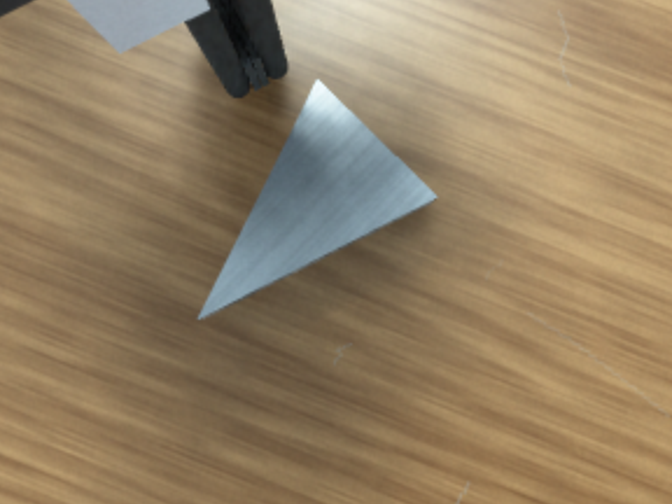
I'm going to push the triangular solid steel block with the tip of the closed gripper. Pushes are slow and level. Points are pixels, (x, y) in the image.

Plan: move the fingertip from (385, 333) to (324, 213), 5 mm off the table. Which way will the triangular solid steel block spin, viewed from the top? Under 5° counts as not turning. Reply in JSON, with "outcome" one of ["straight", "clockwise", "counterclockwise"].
{"outcome": "straight"}
